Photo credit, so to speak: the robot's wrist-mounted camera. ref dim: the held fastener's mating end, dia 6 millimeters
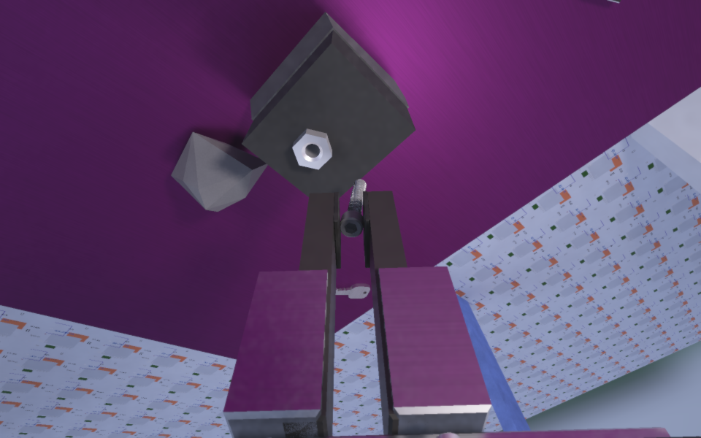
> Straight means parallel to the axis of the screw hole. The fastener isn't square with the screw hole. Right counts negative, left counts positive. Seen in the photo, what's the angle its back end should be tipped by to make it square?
-7.7°
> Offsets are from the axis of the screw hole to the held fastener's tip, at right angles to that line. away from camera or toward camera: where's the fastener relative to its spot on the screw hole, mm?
away from camera, 12.1 mm
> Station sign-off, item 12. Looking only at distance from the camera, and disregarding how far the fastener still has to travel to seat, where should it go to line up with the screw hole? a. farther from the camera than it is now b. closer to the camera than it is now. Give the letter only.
b
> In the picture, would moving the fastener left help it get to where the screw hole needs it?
Yes
